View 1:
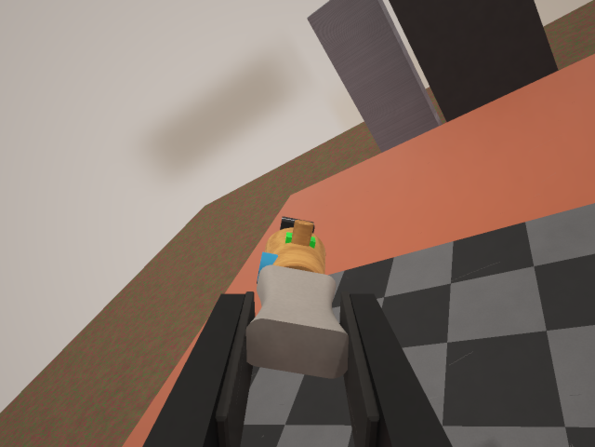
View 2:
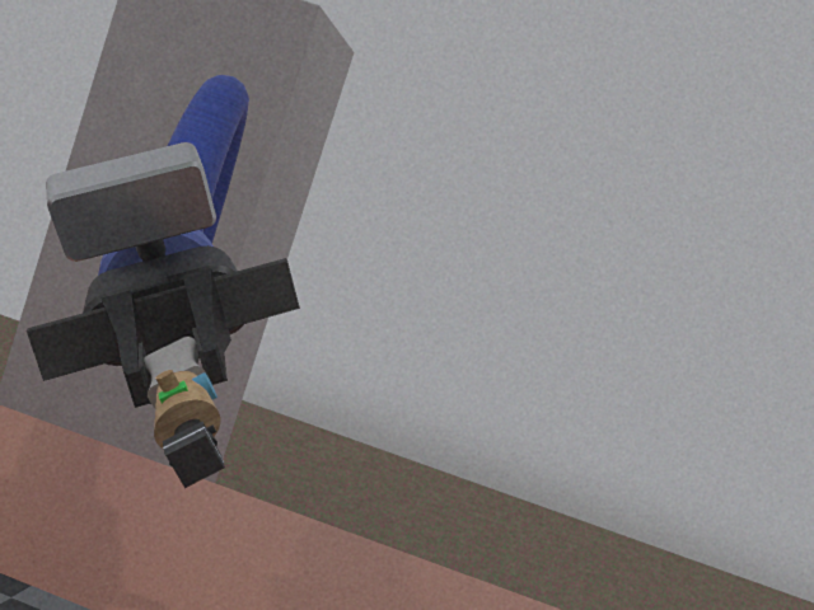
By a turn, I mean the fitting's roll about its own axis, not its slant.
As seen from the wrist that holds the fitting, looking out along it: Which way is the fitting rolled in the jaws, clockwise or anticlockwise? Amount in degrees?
clockwise, 11°
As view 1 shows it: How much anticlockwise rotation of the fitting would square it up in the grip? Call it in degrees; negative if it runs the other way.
11
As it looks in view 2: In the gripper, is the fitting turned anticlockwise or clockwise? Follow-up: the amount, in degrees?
anticlockwise, 11°
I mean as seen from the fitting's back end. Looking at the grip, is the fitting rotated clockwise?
yes
